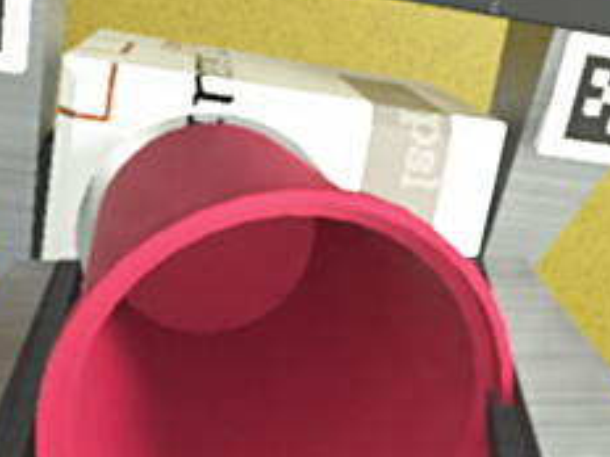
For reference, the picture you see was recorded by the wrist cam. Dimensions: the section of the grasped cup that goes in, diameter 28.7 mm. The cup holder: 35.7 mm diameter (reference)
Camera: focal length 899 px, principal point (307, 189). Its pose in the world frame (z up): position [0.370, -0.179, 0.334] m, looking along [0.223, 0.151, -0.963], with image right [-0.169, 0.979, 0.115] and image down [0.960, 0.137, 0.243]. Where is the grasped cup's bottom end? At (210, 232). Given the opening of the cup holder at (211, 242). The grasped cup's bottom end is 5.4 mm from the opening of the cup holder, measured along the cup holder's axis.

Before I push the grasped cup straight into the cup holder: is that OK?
No. Tilt the grasped cup's rear end 7 deg left and 2 deg toward the camera, pivoting on its tip. Move the grasped cup 3.1 mm away from the camera. Then slide it straight in.
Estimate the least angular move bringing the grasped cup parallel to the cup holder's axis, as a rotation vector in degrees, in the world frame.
[7, -1, 0]
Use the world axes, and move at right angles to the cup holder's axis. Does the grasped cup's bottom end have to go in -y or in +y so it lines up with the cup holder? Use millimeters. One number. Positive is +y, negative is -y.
0.6
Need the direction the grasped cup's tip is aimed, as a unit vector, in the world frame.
[-0.02, -0.13, -0.99]
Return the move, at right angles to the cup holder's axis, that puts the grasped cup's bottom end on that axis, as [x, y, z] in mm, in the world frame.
[3.0, 0.6, 0.0]
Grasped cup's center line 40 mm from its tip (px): (273, 384)
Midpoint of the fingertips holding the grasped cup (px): (270, 277)
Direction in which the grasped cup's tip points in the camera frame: [-0.24, -0.28, 0.93]
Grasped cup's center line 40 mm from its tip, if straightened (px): (215, 371)
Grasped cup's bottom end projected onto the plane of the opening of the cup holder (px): (210, 220)
